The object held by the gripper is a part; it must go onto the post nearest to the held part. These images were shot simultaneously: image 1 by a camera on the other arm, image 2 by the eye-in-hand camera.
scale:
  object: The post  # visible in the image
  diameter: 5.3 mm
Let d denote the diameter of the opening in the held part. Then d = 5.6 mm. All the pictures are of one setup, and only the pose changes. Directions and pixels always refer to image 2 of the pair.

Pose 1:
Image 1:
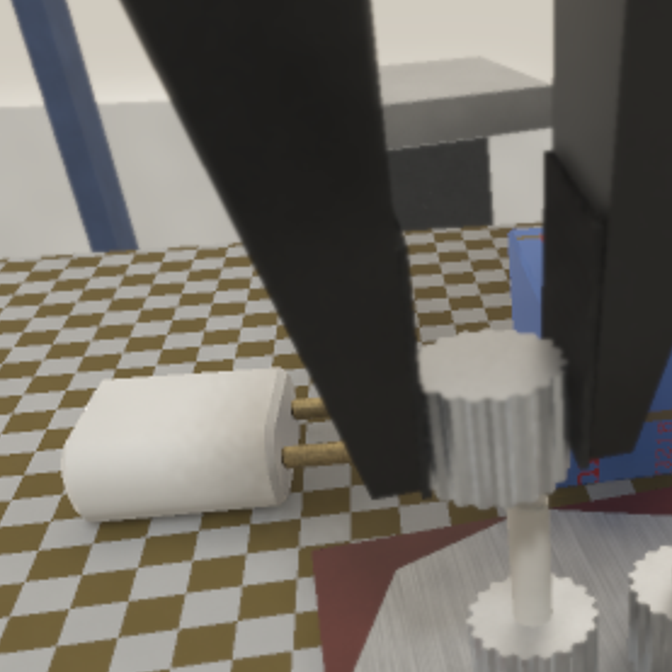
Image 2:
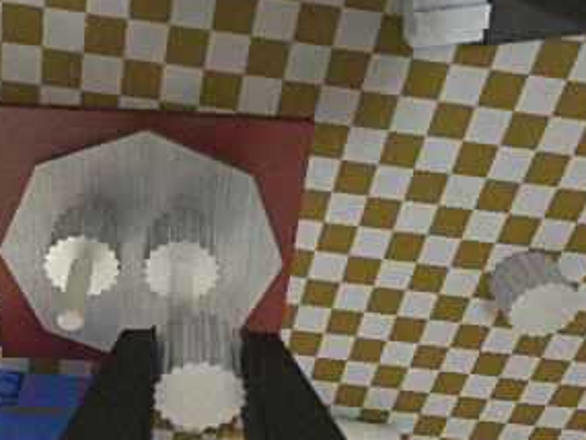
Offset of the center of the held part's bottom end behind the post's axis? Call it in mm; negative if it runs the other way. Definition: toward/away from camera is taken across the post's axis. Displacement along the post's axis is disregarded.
+0.1
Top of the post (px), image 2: (180, 326)
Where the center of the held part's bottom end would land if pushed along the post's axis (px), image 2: (197, 326)
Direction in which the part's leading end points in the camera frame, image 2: [0.00, -0.50, 0.87]

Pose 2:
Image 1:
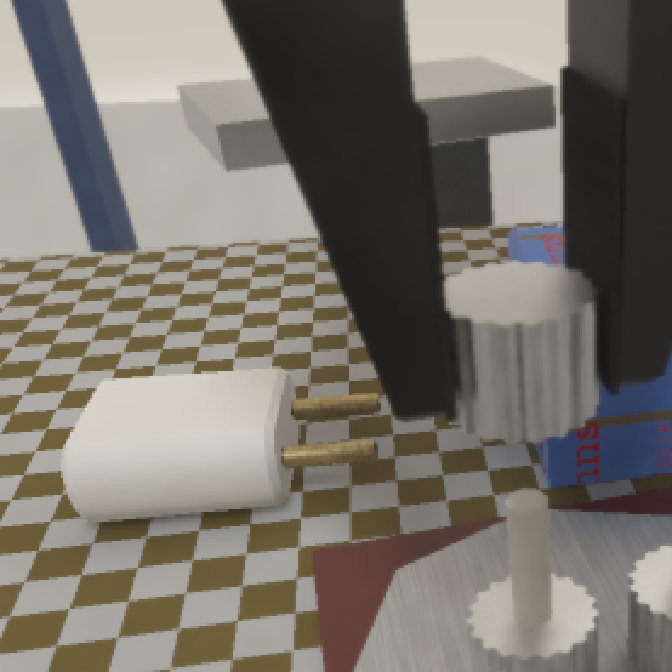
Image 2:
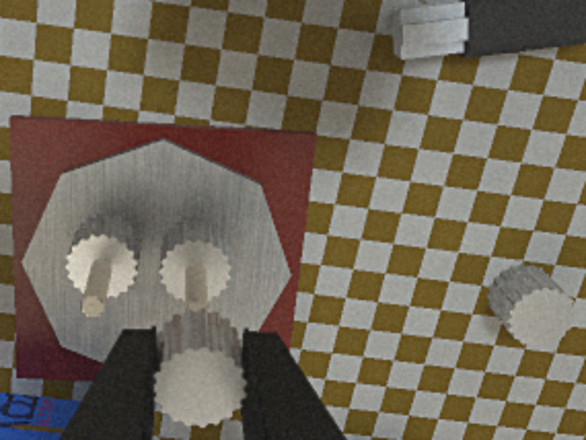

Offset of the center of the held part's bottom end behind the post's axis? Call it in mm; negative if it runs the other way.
0.0
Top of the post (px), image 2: (196, 312)
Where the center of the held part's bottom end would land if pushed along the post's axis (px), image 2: (196, 312)
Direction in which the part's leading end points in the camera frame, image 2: [0.00, -0.34, 0.94]
